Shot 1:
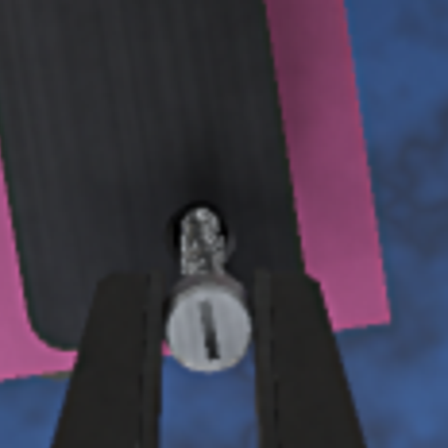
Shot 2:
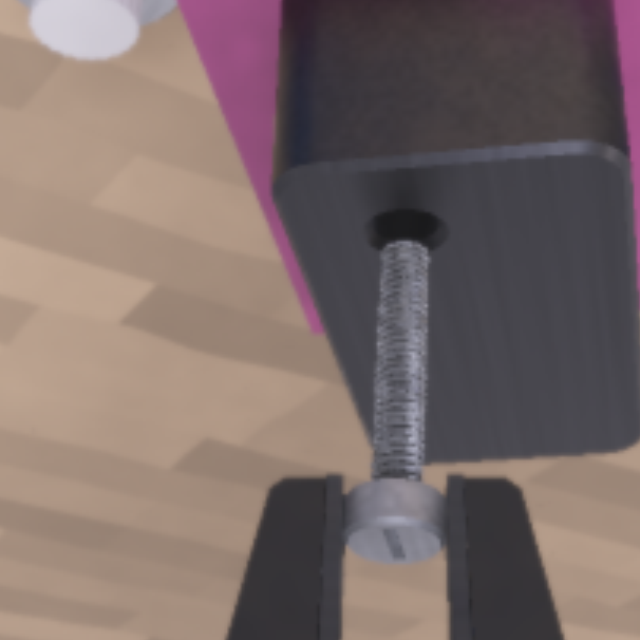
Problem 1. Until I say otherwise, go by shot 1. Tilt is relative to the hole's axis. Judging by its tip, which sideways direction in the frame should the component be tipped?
Right
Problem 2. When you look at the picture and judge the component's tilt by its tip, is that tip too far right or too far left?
The tip is too far left.
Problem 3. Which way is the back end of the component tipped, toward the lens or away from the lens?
Away from the lens
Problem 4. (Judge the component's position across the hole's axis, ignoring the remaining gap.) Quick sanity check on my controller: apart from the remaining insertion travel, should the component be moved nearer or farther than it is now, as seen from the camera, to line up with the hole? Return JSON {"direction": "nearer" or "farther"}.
{"direction": "farther"}
